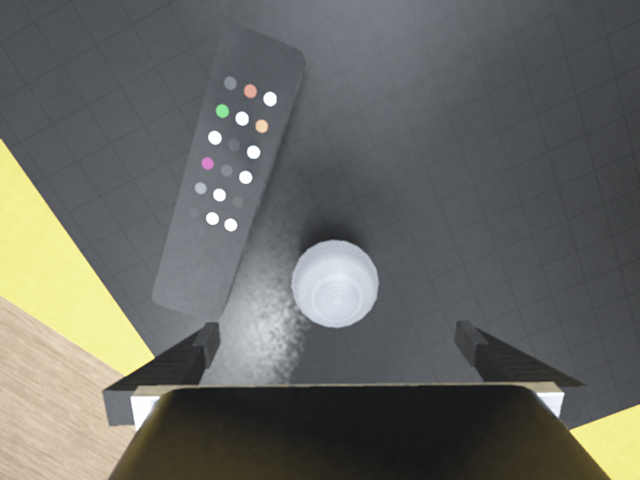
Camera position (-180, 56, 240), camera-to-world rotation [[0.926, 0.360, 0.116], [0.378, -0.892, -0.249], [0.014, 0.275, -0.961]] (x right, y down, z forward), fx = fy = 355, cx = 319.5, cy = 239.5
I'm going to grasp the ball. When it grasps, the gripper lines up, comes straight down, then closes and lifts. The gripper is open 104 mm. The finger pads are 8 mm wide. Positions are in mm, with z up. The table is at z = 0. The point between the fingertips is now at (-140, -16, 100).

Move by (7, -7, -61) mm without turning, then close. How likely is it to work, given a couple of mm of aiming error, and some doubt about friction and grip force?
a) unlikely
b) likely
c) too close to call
c

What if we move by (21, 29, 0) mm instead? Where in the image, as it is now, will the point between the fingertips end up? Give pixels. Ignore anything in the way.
(408, 293)

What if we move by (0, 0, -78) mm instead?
(330, 269)

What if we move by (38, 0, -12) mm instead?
(407, 344)

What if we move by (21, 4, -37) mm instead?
(372, 304)
